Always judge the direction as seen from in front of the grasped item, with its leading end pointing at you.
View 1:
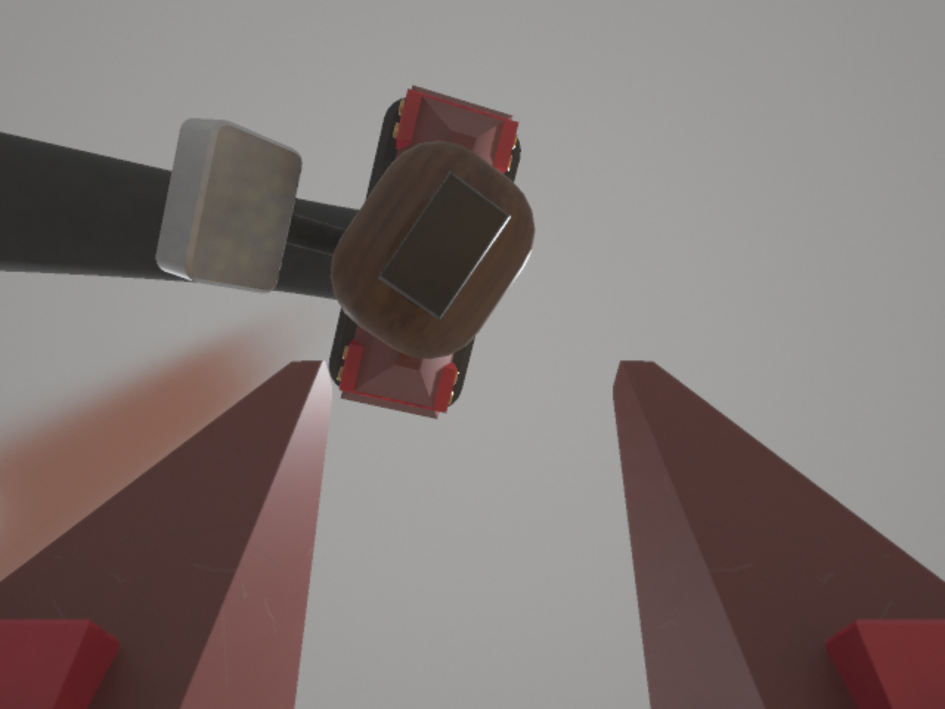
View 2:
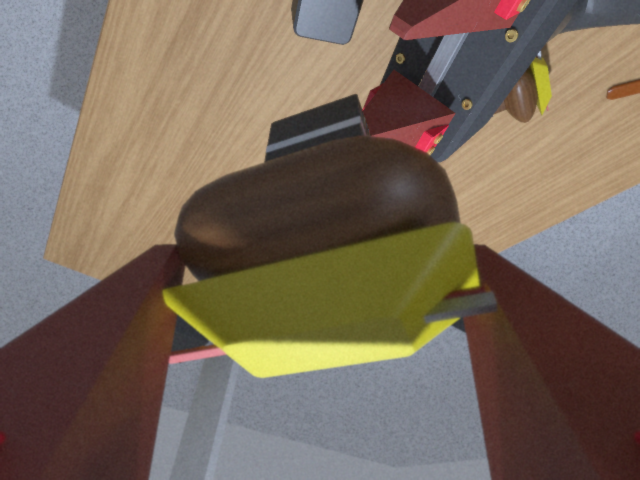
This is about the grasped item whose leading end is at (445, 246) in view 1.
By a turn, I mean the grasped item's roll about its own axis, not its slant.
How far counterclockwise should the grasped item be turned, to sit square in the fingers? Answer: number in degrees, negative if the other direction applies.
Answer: 21
